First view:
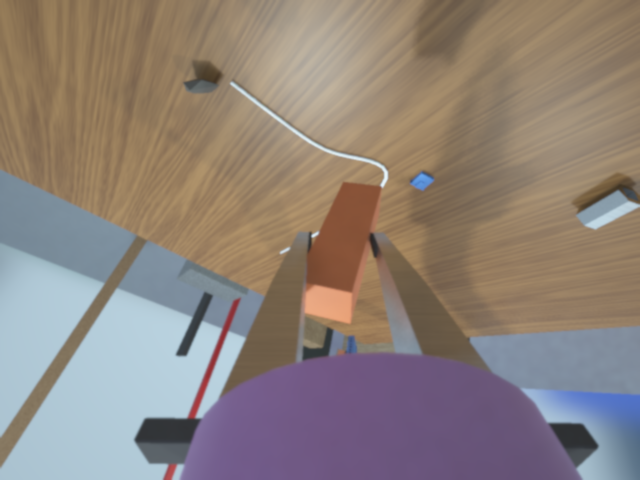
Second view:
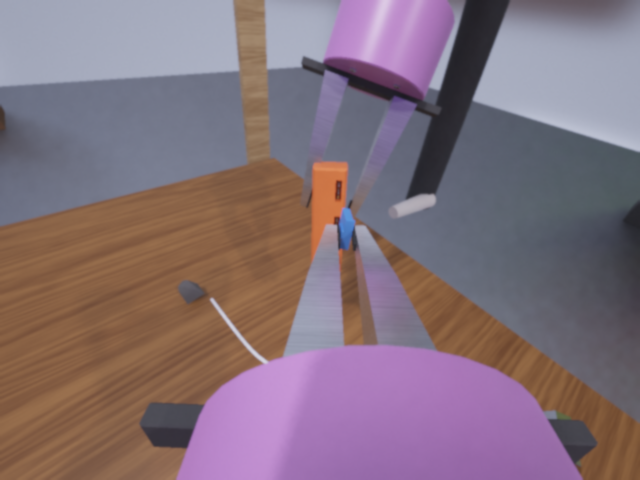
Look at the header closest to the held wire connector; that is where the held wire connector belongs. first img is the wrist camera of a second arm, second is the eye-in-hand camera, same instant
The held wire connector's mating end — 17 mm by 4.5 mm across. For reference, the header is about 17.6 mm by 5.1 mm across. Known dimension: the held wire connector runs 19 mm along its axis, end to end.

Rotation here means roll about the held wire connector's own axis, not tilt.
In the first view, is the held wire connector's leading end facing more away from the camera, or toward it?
Toward
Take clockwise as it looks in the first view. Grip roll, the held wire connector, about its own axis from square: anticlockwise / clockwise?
Anticlockwise
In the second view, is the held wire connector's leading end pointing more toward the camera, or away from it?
Away
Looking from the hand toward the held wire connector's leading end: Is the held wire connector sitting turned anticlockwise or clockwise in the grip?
Clockwise
